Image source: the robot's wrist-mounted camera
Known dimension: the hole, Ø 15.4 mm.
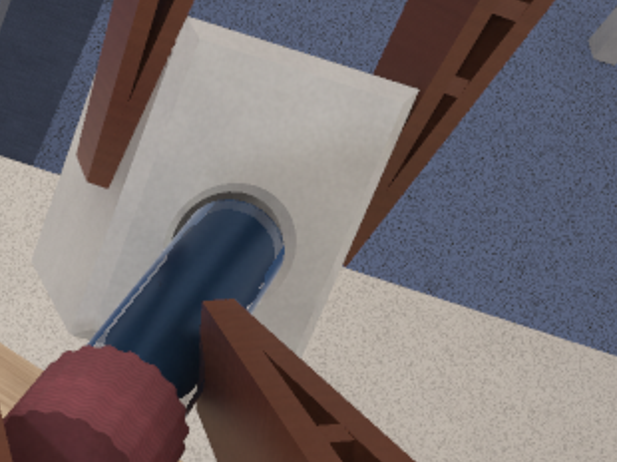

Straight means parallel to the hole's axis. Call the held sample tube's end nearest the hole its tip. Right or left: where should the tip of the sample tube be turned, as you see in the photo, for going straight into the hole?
left
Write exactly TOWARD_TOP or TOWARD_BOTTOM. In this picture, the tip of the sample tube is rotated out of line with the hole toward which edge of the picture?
TOWARD_TOP
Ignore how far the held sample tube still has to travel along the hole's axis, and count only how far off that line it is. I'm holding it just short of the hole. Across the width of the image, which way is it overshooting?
To the left.
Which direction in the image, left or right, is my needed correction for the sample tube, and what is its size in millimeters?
Right, 3.0 mm
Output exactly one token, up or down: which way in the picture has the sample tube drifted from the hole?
up
